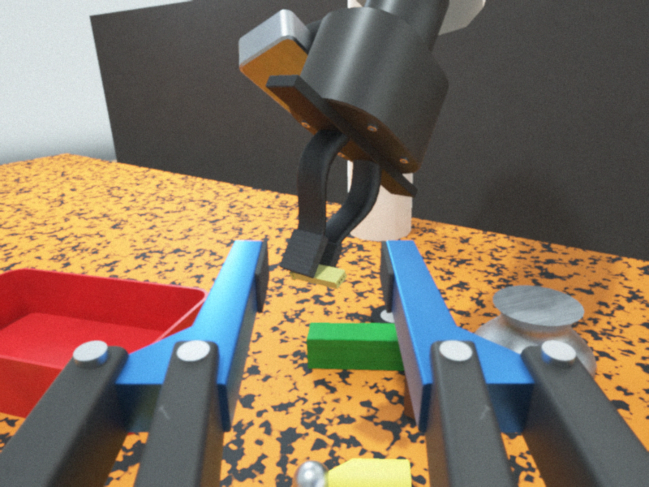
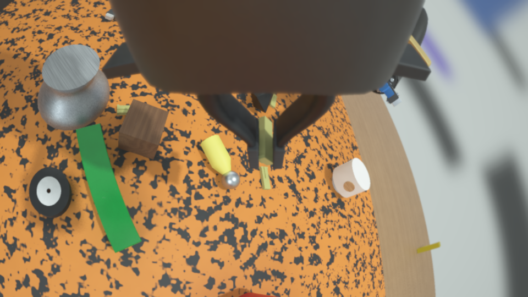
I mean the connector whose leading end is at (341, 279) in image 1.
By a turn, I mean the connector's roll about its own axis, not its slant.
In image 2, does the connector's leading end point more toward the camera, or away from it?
Away
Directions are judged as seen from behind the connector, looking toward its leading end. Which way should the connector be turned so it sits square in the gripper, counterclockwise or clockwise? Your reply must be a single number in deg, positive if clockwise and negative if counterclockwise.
31
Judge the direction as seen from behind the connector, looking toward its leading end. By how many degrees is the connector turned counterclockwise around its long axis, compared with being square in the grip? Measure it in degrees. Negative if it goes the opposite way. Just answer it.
31
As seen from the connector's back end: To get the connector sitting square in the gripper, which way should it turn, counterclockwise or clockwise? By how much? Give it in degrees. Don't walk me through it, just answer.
Clockwise, 31°
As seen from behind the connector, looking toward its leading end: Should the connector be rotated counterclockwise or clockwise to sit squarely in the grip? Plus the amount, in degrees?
Clockwise, 31°
